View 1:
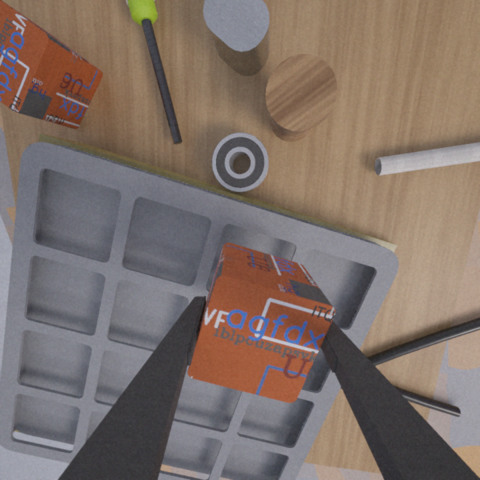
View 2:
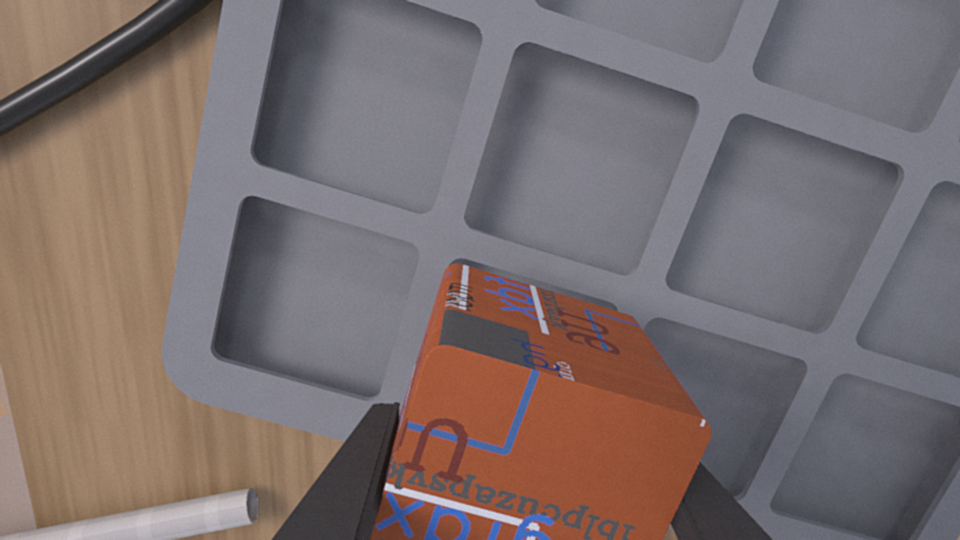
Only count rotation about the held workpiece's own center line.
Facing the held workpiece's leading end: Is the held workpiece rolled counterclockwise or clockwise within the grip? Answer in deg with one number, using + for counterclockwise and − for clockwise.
14
